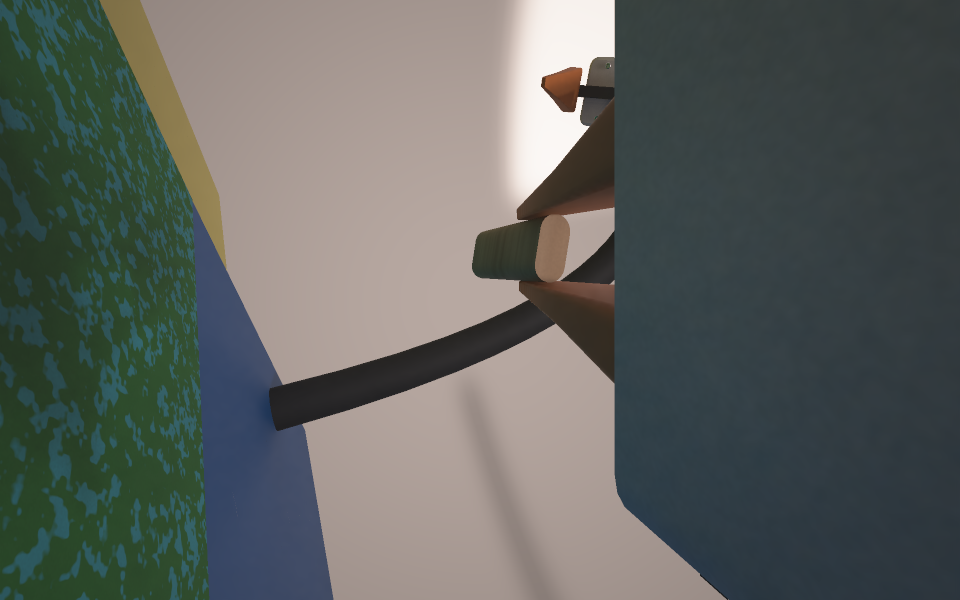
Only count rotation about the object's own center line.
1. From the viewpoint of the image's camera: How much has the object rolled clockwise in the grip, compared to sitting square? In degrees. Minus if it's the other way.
13
